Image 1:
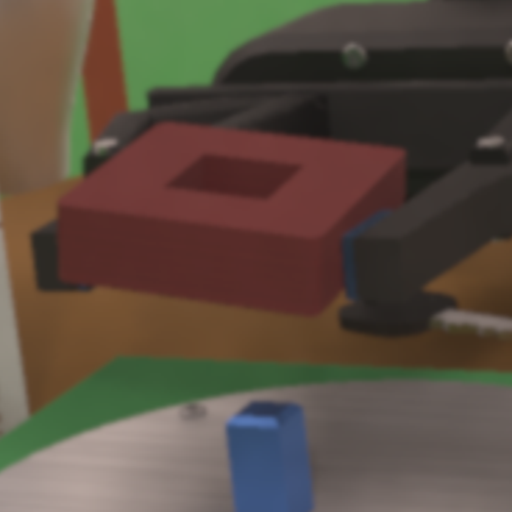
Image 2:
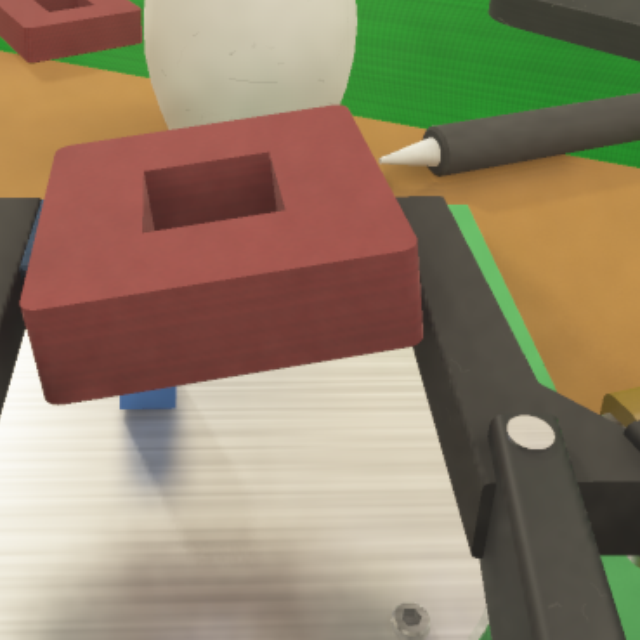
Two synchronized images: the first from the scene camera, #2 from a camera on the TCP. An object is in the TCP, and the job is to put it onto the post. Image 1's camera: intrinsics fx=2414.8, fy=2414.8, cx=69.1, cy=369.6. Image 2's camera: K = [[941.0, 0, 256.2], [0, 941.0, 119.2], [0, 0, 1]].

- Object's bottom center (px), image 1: [234, 251]
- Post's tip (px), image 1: [263, 408]
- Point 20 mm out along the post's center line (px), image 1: [249, 288]
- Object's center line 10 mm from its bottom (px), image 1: [234, 195]
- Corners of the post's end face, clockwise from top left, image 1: [233, 415], [252, 400], [293, 402], [274, 417]
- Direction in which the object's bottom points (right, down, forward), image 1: [0.03, 0.91, 0.40]
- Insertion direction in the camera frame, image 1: [0.13, 0.94, 0.31]
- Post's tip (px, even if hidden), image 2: [146, 301]
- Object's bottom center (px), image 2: [223, 275]
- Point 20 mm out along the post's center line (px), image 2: [142, 196]
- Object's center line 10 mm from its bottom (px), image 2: [213, 211]
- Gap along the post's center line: 19.4 mm
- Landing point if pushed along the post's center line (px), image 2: [223, 386]
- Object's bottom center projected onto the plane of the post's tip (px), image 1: [247, 362]

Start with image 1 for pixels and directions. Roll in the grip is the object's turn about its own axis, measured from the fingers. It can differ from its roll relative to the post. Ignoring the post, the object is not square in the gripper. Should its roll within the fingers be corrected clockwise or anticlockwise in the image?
Clockwise

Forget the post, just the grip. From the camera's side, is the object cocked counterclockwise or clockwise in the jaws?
counterclockwise

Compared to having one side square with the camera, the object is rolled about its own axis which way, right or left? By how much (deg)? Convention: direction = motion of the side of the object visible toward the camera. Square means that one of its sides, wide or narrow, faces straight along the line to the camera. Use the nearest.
Left, 21 degrees

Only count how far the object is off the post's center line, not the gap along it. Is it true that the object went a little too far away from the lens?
Yes

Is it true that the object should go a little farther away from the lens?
No

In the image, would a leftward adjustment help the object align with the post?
No

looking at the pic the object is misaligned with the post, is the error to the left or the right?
to the left

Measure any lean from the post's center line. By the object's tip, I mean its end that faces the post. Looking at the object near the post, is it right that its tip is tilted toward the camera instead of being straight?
No

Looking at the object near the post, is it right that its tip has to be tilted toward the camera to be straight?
Yes

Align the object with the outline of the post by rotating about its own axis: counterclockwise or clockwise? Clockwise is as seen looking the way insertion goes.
Clockwise

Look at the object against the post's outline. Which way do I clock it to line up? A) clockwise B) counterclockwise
A

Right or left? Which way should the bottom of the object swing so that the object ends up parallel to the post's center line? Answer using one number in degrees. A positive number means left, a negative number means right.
-6

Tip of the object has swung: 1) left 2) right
1

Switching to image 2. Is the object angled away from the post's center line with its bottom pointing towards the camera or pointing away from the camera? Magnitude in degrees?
Towards, 3 degrees

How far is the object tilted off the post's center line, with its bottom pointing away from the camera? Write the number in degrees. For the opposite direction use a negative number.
-3

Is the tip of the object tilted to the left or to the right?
The tip is tilted to the right.

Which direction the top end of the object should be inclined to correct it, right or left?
It should be inclined to the right.
